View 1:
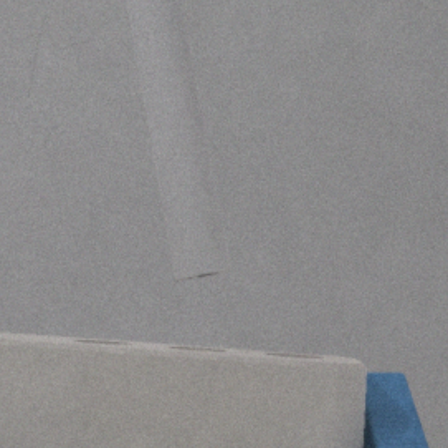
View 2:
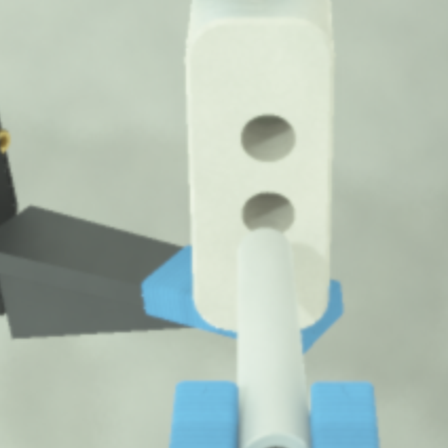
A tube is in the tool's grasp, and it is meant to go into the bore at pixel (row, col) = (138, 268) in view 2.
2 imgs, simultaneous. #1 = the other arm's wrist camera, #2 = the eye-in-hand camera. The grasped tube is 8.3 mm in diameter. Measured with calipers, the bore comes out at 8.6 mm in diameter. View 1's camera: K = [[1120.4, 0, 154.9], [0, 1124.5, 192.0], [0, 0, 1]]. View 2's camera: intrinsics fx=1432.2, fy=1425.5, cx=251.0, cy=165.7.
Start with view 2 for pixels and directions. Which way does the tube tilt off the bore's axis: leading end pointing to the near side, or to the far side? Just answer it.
Far side
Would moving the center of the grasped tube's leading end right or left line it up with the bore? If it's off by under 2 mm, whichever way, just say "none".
none
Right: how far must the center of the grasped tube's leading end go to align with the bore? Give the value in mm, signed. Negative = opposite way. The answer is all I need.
0.3
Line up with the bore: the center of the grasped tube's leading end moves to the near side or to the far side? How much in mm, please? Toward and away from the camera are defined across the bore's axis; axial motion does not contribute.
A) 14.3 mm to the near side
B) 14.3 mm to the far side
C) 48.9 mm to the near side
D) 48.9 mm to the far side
A
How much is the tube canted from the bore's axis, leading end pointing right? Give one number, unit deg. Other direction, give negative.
-1.3
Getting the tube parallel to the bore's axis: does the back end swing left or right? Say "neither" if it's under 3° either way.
neither
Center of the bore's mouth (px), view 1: (102, 342)
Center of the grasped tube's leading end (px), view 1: (203, 275)
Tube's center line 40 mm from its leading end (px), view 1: (156, 14)
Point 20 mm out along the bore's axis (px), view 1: (111, 206)
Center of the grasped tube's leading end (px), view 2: (265, 253)
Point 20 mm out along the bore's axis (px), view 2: (267, 208)
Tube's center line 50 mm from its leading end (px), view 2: (272, 400)
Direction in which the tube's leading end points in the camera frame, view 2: [-0.01, -0.30, 0.96]
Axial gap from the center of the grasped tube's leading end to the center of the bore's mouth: 10.7 mm
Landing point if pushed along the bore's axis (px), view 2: (265, 215)
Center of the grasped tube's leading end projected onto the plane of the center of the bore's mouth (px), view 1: (198, 349)
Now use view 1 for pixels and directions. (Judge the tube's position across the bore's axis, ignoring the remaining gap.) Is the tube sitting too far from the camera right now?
No
